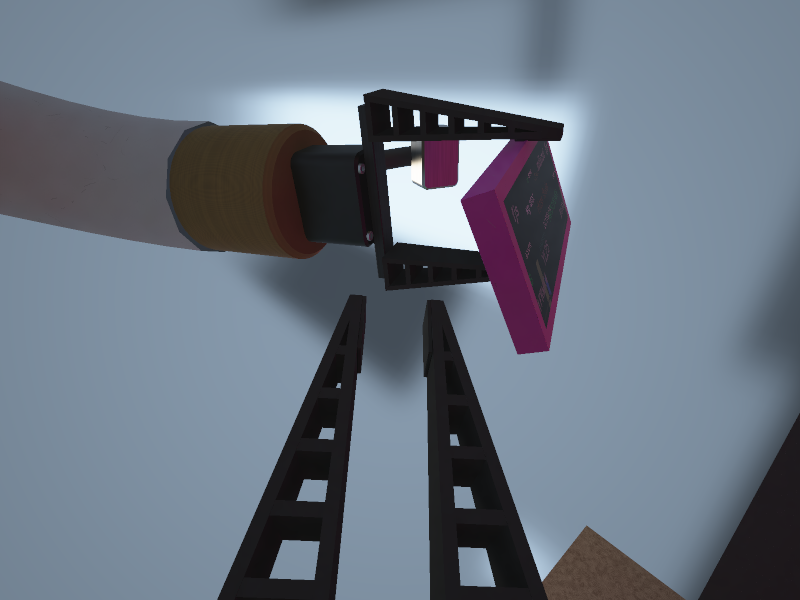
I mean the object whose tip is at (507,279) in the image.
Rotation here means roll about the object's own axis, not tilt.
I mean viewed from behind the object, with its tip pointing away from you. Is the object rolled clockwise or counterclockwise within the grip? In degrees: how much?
20.2 degrees clockwise
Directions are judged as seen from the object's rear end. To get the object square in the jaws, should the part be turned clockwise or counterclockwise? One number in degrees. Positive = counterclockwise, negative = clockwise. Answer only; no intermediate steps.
20.2
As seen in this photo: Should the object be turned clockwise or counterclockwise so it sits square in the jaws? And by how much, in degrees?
20.2 degrees clockwise
